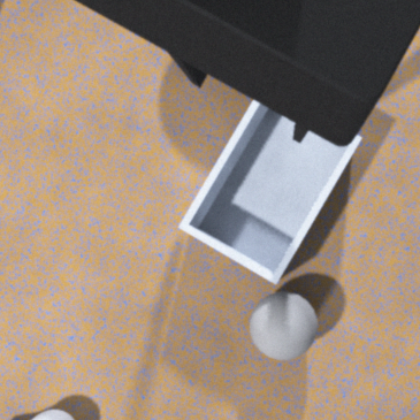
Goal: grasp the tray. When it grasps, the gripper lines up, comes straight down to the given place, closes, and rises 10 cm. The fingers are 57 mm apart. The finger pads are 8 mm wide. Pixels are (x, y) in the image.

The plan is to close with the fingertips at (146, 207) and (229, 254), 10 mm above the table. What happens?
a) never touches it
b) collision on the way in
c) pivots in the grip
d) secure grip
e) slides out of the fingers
b
